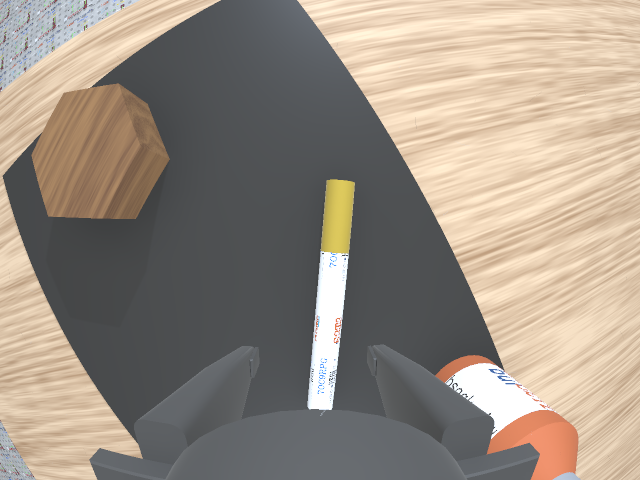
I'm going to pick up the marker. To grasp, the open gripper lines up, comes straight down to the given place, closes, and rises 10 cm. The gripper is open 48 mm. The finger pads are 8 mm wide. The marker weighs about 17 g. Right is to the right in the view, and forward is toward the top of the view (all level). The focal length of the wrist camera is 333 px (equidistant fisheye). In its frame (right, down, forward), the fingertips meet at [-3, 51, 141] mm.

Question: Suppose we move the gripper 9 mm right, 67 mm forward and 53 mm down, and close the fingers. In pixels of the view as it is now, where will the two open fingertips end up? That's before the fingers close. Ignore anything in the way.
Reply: [285, 206] and [368, 206]

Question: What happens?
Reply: It's held firmly, and lifts cleanly.
